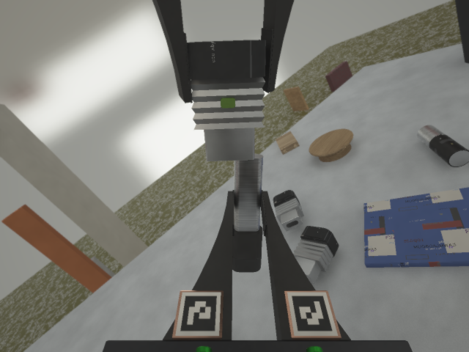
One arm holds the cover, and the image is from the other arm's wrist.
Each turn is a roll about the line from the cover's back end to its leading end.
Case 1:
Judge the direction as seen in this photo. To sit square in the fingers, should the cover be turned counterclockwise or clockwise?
counterclockwise
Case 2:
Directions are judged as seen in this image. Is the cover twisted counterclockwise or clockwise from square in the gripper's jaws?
clockwise
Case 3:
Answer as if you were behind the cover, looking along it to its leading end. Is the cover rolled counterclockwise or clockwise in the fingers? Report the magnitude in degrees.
clockwise, 22°
